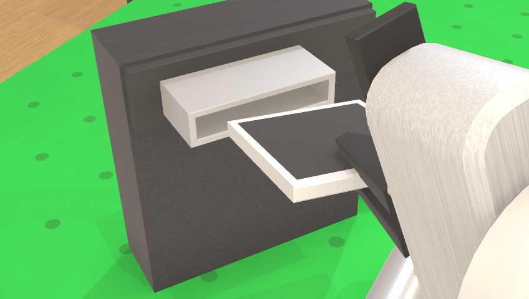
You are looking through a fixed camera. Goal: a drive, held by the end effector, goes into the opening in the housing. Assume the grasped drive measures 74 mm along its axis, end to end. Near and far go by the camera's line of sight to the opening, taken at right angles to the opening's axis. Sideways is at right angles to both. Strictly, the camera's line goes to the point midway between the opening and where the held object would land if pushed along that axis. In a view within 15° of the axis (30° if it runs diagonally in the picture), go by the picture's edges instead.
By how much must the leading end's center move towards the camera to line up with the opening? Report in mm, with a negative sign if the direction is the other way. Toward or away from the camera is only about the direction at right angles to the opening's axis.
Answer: 5
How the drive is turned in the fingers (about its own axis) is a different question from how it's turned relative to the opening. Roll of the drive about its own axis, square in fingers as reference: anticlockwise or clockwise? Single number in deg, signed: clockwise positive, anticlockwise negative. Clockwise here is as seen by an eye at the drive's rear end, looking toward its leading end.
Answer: 19
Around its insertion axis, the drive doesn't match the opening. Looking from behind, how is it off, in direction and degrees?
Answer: Clockwise by 4°
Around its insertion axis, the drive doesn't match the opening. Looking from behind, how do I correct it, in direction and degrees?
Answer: Counter-clockwise by 4°
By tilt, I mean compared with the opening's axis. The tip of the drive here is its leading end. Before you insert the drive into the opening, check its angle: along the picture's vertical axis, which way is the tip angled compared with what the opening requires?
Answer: Down
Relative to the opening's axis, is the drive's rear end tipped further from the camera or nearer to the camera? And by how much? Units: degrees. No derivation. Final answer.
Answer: nearer, 13°
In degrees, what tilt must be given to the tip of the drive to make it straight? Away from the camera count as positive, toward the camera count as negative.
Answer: -13°
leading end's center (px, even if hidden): (294, 116)
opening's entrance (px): (266, 109)
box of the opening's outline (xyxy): [196, 80, 329, 139]
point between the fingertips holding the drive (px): (348, 156)
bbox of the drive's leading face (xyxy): [228, 101, 356, 132]
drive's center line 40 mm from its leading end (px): (334, 146)
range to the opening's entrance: 31.1 cm
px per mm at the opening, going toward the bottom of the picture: 2.2
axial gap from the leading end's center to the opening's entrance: 12 mm
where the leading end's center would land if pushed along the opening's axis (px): (281, 104)
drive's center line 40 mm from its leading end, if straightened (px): (345, 160)
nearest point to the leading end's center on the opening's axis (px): (279, 121)
